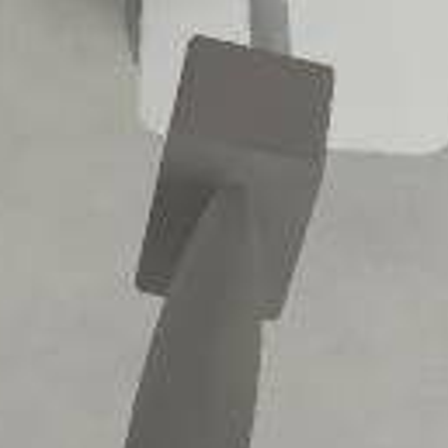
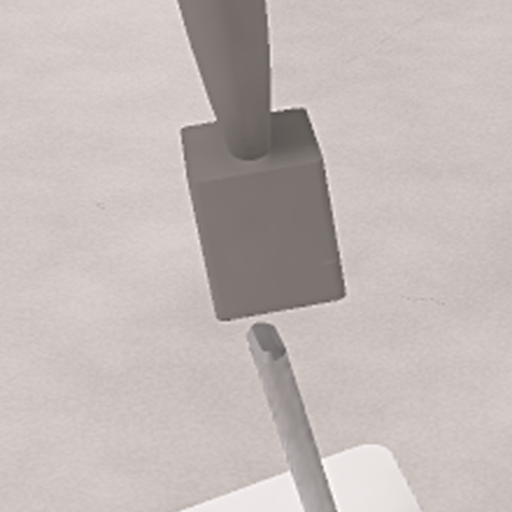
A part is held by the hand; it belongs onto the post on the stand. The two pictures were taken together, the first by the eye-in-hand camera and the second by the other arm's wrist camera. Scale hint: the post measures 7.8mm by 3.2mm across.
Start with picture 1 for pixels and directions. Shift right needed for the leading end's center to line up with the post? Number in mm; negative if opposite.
2.9
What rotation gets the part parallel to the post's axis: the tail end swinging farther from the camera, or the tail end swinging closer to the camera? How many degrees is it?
Closer, 5.5 degrees
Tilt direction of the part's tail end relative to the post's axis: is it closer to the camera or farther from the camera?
Farther
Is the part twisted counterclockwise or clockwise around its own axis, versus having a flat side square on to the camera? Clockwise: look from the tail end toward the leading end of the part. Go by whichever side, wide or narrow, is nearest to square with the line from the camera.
Clockwise
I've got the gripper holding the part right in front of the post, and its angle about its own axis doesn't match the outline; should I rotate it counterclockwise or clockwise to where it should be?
Rotate it 6.9° counterclockwise.
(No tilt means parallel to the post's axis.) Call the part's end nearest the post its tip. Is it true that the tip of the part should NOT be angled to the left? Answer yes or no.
no
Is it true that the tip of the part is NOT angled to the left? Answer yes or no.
yes
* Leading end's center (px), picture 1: [243, 129]
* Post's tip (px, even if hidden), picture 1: [274, 97]
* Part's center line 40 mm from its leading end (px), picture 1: [187, 446]
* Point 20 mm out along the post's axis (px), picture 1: [282, 213]
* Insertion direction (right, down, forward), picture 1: [-0.01, -0.64, 0.77]
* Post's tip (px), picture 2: [263, 336]
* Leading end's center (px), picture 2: [274, 278]
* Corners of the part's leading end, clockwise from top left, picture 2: [206, 258], [327, 236], [347, 300], [217, 324]
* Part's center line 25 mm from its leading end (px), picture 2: [229, 41]
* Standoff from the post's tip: 6.1 mm
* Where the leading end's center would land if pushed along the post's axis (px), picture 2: [290, 326]
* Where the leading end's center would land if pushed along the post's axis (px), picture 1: [242, 96]
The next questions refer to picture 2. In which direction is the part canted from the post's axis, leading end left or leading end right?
Left
